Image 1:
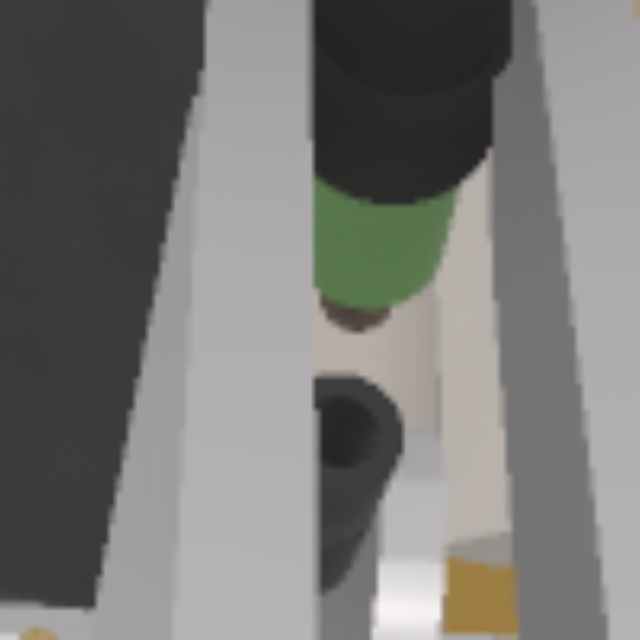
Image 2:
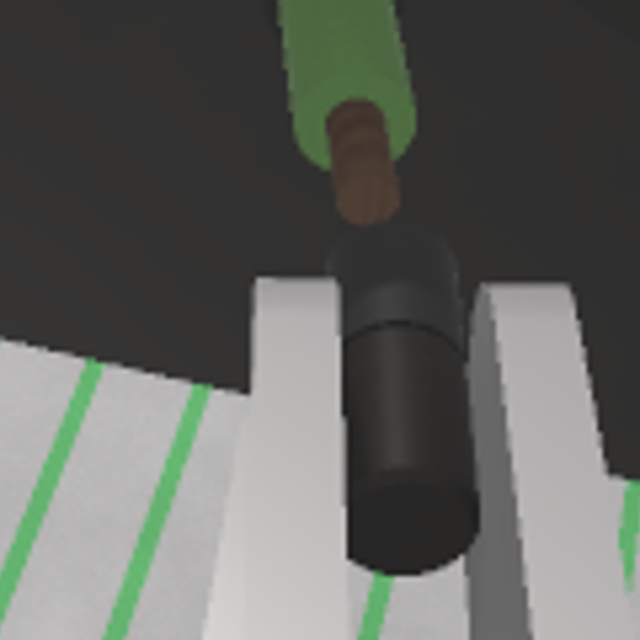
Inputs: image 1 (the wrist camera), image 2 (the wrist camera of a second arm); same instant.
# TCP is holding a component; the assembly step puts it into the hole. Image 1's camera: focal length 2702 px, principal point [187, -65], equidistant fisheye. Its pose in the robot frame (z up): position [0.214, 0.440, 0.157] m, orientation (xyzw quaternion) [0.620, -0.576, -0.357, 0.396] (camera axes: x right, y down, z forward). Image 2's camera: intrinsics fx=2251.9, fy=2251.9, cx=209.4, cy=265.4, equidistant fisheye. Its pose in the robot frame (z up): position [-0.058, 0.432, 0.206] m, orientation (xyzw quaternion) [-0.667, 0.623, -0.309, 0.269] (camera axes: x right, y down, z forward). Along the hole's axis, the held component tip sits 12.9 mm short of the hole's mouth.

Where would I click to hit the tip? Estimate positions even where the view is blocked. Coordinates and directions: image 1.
[356, 299]

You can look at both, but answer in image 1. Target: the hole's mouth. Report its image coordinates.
[340, 431]

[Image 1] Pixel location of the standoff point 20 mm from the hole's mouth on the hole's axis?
[386, 310]

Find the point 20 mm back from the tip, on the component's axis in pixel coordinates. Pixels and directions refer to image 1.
[381, 159]

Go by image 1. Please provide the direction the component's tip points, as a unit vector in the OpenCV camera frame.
[-0.01, 0.50, 0.87]

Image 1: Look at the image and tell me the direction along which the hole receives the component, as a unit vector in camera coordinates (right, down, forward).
[-0.08, 0.51, 0.86]

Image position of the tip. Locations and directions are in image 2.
[368, 201]

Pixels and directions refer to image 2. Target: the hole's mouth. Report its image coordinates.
[390, 270]

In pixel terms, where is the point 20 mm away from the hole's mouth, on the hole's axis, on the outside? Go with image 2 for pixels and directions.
[379, 101]

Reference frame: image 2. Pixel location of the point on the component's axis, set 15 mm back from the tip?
[348, 82]

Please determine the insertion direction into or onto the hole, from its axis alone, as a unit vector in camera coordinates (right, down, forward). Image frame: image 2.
[-0.03, 0.60, -0.80]

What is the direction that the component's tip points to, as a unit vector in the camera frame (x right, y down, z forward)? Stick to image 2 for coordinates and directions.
[0.04, 0.61, -0.79]

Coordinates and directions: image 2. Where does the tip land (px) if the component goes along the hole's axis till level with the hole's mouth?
[374, 316]

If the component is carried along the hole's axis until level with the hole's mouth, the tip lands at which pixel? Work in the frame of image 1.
[329, 377]

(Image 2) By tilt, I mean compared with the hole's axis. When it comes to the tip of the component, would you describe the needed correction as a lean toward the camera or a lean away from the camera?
Toward

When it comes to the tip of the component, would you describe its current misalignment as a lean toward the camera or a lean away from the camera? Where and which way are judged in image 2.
Away

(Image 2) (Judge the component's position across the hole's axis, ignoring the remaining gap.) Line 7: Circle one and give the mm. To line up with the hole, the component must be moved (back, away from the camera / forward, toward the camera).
Forward, toward the camera, 3.6 mm

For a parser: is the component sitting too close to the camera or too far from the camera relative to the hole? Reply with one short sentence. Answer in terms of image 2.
It is too far from the camera.

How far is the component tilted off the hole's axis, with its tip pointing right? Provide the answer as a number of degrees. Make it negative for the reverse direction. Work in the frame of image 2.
+3.8

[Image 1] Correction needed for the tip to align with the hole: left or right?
Right

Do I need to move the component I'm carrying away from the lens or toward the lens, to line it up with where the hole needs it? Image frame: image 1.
I need to move it toward the lens.

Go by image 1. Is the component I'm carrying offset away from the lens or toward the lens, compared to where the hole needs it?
It's offset away from the lens.
